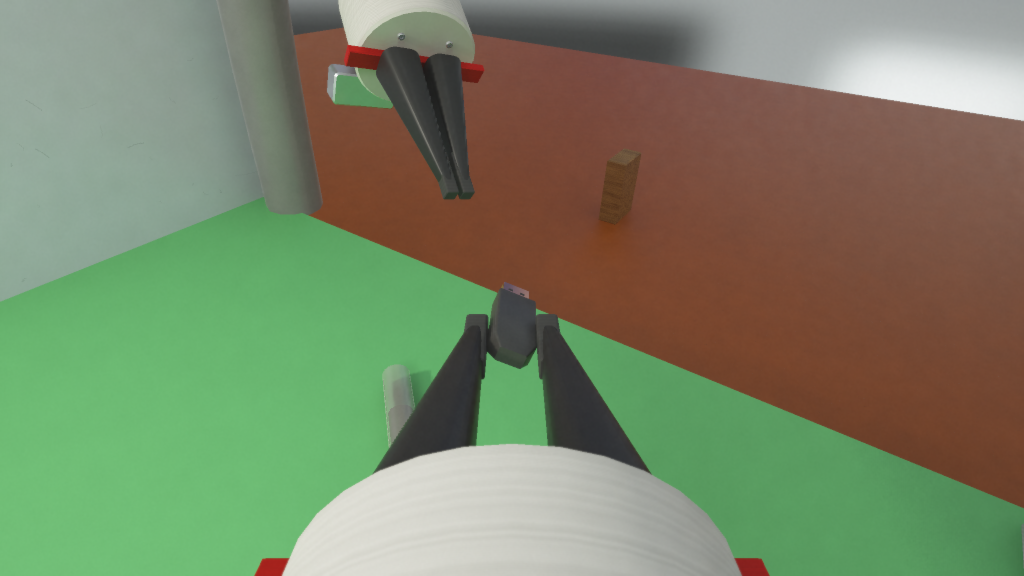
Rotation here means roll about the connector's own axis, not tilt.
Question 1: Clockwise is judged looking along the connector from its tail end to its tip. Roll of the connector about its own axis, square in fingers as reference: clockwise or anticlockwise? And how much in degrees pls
23° clockwise

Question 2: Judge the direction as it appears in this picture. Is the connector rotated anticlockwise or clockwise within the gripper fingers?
Clockwise

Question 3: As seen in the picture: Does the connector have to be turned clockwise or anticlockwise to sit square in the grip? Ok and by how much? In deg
23° anticlockwise

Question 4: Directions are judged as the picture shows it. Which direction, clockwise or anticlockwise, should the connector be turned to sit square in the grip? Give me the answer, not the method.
Anticlockwise
